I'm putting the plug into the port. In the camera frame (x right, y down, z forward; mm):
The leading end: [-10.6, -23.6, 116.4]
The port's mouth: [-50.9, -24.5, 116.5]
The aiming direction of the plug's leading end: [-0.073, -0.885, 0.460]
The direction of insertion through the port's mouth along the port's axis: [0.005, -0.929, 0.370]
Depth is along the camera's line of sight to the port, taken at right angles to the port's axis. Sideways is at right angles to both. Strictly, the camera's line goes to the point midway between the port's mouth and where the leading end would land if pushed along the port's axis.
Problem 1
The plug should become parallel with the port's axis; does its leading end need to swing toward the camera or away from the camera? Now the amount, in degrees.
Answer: Toward, 7 degrees
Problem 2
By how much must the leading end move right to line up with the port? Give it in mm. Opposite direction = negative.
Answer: -38.5
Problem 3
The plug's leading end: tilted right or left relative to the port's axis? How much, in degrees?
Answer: Left, 3 degrees
